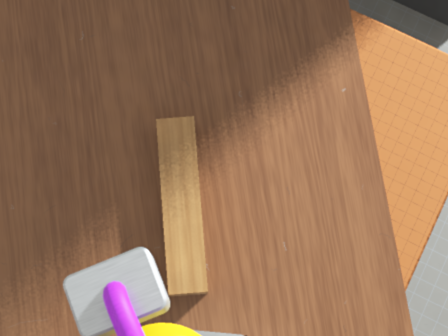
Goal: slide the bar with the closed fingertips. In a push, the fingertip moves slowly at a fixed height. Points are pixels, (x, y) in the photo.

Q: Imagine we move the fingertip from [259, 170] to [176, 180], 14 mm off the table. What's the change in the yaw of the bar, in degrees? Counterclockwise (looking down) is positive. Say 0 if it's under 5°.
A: 22
